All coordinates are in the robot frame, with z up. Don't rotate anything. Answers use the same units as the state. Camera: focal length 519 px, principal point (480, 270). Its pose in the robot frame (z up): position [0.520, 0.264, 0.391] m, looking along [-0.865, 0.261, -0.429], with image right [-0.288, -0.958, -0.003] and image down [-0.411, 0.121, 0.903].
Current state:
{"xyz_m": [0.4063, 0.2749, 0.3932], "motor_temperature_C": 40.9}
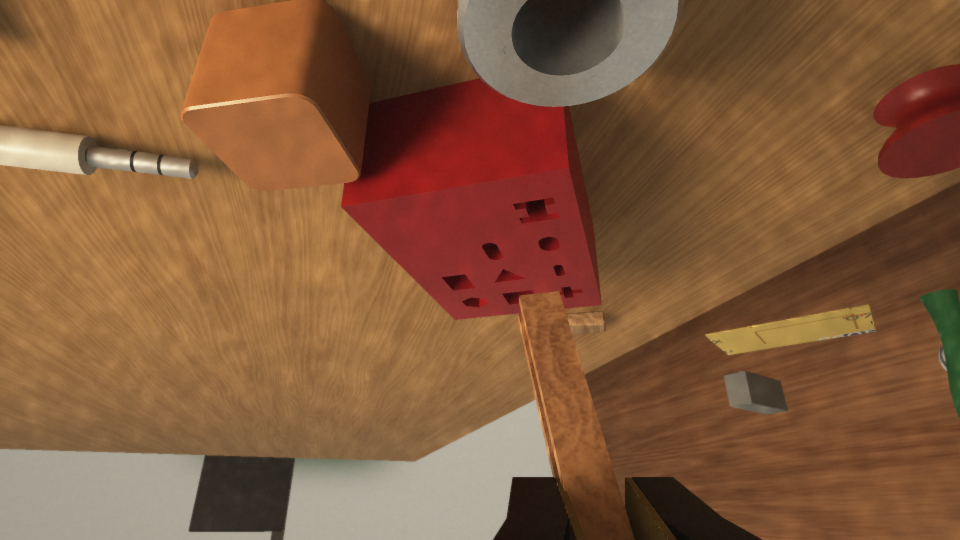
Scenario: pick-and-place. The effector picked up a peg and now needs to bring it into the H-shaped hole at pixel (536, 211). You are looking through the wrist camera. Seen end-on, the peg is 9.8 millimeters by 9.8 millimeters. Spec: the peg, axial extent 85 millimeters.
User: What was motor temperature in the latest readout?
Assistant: 40.9 C
